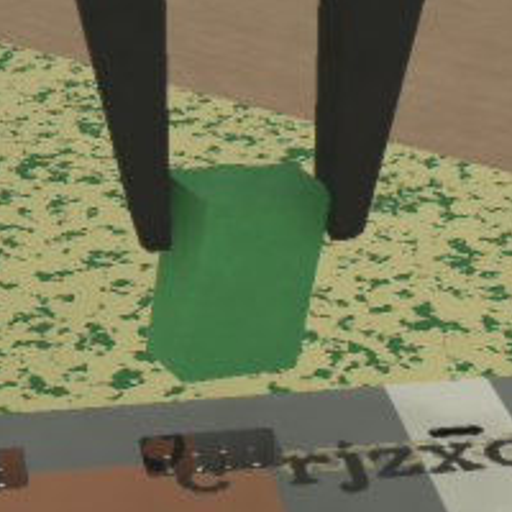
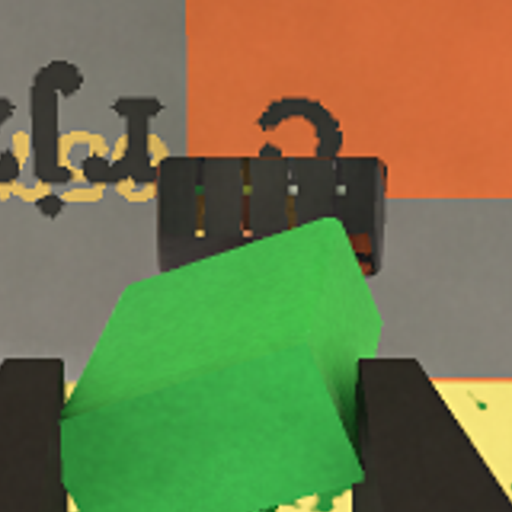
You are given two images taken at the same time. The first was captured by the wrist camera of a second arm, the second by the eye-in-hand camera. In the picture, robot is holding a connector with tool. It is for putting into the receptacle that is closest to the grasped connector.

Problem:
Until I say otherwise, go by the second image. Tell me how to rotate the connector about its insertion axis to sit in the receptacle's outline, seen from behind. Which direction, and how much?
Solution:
Clockwise, 23 degrees
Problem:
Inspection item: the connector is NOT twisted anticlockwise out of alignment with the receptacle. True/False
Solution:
False
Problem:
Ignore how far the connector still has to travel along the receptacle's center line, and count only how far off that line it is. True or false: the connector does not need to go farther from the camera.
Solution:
True
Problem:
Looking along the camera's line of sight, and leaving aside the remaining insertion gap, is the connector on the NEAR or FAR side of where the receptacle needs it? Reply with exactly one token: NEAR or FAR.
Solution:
FAR
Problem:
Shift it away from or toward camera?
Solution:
Toward
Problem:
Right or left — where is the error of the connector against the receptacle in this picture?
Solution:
Left
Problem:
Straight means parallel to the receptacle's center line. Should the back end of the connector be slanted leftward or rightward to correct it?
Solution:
It should be slanted rightward.
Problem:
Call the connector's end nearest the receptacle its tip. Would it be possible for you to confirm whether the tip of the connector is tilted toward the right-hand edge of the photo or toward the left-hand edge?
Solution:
It is tilted toward the right-hand edge.
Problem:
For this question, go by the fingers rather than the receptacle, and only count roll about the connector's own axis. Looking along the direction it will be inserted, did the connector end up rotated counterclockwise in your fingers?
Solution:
Yes
